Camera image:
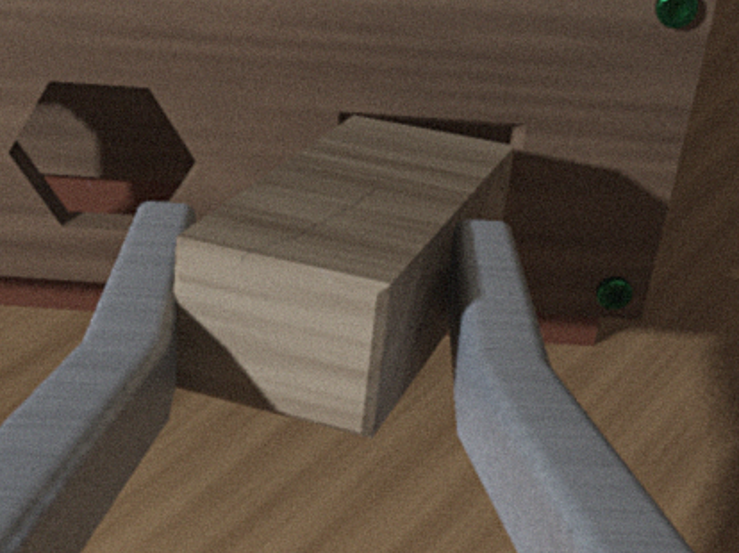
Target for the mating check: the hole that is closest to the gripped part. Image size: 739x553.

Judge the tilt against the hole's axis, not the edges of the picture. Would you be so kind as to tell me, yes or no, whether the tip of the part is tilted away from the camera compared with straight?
Yes
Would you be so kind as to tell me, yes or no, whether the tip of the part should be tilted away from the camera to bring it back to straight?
No
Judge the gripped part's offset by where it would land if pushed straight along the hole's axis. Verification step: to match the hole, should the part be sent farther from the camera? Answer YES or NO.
YES
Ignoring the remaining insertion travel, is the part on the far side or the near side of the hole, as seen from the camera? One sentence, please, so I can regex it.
It is on the near side.
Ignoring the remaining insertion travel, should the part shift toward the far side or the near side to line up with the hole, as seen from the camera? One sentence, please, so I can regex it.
It should shift toward the far side.
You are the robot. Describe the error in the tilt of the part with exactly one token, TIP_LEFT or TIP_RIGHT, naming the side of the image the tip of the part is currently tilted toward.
TIP_RIGHT
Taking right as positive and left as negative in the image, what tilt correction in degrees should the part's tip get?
-16.4°
